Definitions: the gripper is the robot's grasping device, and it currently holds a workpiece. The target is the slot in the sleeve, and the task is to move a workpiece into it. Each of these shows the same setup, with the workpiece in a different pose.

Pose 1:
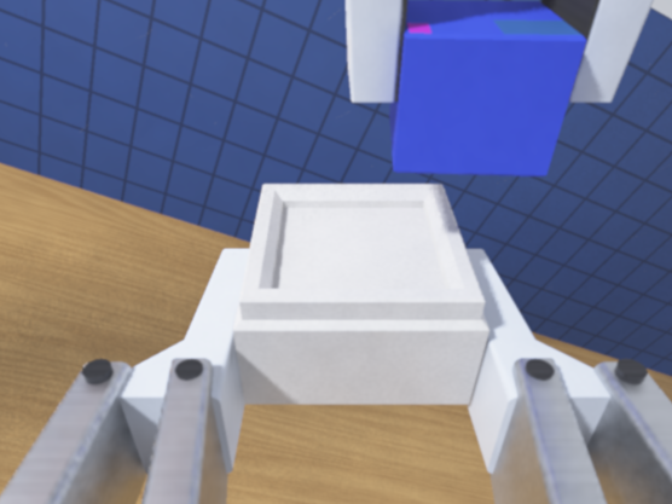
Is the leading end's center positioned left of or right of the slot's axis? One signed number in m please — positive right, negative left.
0.018

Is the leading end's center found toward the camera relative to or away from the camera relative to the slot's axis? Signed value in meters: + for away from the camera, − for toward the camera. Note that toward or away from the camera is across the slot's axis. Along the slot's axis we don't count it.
0.007

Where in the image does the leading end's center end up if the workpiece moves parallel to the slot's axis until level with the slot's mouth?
[445, 222]

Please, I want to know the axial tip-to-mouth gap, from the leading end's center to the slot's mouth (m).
0.017 m

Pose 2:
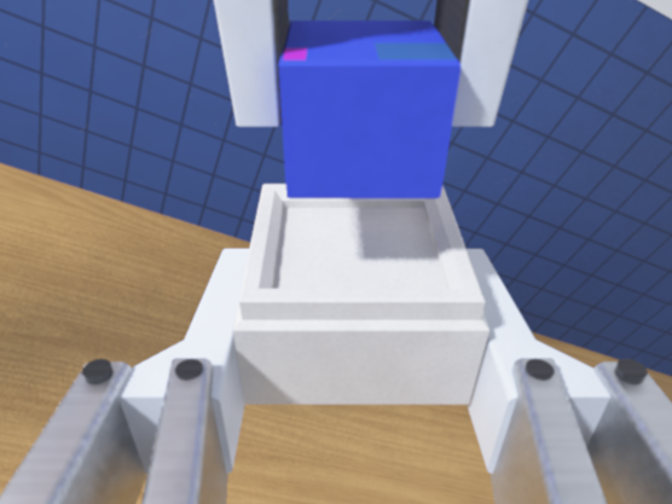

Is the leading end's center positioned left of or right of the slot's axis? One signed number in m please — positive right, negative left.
0.000

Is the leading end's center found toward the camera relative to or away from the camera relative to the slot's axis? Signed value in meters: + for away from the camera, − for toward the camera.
0.000

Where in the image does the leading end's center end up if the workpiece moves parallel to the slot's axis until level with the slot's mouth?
[356, 232]

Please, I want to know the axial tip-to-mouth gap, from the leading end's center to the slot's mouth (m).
0.015 m

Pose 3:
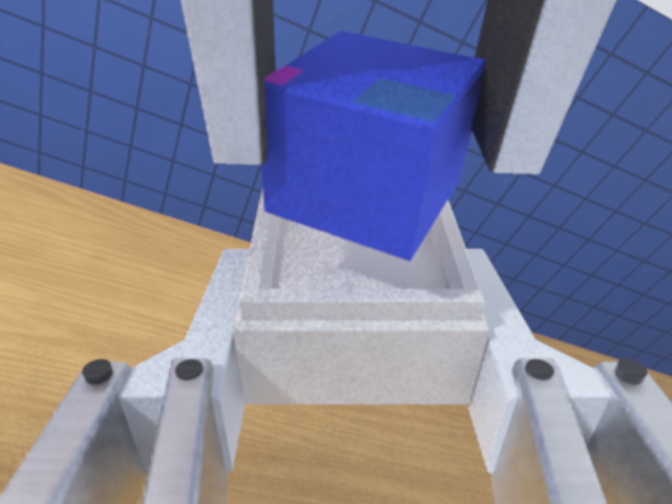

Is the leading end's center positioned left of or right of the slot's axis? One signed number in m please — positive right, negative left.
0.001

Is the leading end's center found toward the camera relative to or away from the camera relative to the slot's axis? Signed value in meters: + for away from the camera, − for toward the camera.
-0.010

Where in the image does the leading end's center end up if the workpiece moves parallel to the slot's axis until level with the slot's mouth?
[363, 260]

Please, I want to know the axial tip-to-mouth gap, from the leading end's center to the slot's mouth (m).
0.013 m

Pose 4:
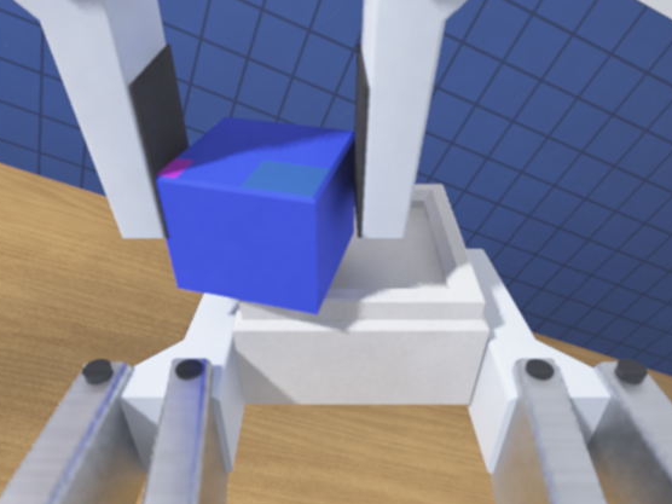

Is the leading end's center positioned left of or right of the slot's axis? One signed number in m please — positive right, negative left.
-0.017

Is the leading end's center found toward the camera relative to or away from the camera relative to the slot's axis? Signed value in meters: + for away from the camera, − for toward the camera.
-0.010

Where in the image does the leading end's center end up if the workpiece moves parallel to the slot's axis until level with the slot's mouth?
[272, 261]

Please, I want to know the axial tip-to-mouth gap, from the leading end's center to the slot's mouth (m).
0.000 m

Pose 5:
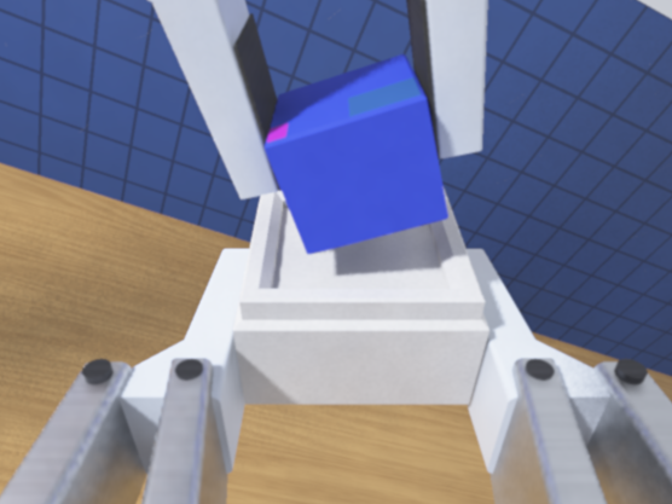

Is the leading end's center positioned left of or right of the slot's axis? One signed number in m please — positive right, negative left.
0.003

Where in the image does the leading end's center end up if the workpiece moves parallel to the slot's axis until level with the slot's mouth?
[370, 233]

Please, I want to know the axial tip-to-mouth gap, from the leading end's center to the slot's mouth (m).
0.007 m

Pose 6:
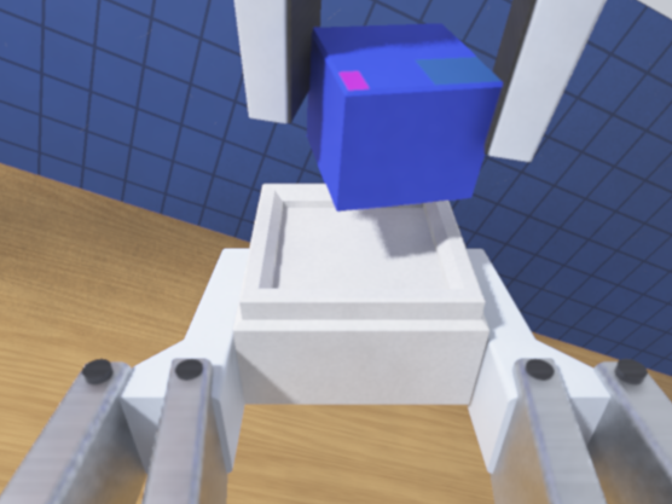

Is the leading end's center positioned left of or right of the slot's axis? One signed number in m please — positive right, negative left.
0.005

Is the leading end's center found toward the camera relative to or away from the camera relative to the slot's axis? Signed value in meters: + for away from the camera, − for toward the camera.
0.005

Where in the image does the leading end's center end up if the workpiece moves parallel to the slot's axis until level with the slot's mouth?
[379, 221]

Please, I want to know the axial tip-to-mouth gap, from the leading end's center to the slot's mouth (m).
0.012 m

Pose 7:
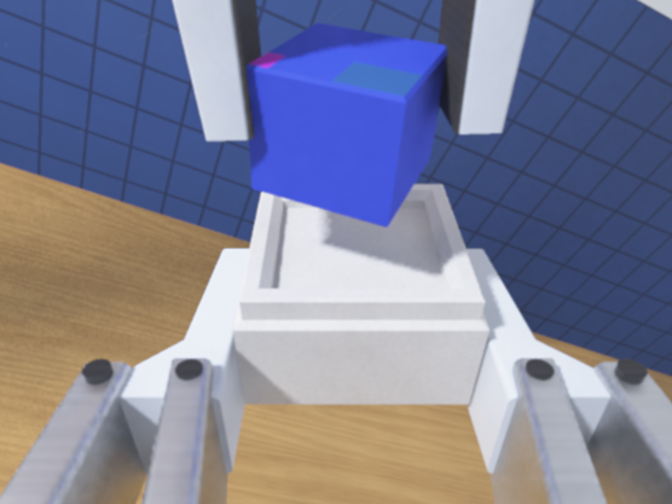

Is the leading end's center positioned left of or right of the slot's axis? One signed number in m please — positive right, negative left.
-0.003

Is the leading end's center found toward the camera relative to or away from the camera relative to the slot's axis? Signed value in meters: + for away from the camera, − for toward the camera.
0.000

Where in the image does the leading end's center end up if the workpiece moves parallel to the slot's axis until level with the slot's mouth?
[344, 231]

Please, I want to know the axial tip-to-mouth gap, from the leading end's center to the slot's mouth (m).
0.013 m

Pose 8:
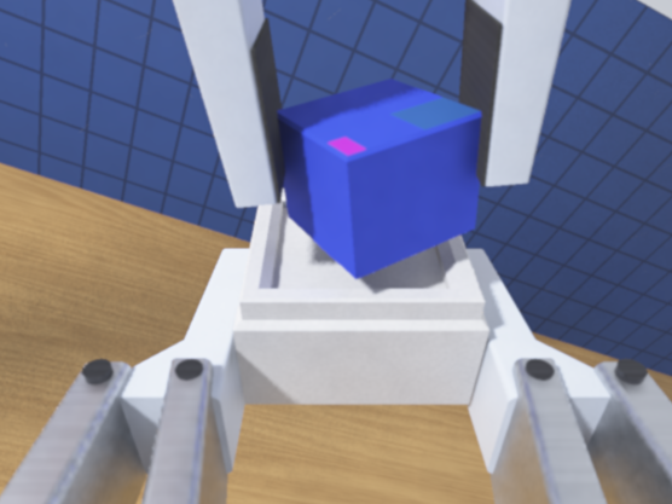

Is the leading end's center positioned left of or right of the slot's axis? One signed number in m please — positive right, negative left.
0.004

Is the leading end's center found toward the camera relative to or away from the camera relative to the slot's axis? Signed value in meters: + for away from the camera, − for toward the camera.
-0.004

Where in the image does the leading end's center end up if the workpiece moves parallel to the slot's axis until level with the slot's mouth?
[375, 245]

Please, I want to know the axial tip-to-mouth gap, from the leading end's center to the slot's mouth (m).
0.005 m
